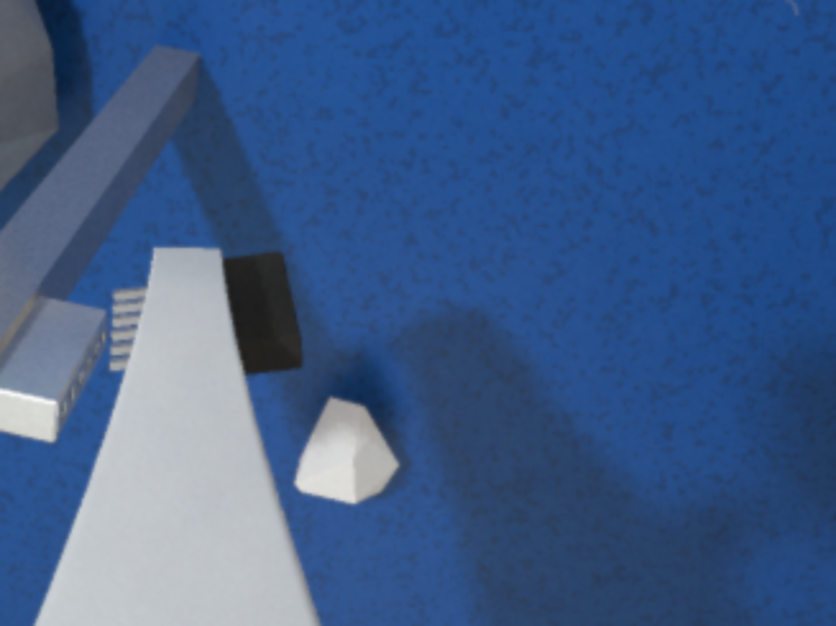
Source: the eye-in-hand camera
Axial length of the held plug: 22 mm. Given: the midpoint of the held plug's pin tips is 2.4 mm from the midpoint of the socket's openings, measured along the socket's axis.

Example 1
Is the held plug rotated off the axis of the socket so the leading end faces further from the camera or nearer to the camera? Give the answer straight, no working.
Nearer

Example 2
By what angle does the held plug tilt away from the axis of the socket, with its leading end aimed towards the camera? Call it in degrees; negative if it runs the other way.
4

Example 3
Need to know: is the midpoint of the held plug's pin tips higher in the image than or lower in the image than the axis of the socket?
Higher

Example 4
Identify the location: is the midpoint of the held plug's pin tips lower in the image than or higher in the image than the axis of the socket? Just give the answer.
Higher

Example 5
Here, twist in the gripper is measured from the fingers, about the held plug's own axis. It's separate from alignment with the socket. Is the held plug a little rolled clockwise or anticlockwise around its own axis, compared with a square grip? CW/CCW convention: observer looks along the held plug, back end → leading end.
Clockwise

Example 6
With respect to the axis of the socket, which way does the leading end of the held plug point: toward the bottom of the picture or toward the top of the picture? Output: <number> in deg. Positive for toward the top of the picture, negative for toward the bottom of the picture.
-19

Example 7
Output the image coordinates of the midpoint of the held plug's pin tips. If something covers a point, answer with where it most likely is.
[112, 328]

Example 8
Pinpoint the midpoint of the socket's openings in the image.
[84, 373]

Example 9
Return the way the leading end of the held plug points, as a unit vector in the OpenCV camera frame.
[-0.99, 0.12, 0.04]

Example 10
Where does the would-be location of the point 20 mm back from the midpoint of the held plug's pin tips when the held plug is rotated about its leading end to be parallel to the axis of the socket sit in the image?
[271, 362]

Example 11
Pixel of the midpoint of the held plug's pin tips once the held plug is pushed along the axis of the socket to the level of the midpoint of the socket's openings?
[93, 324]

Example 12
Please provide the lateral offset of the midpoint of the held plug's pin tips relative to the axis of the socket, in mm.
6.2 mm
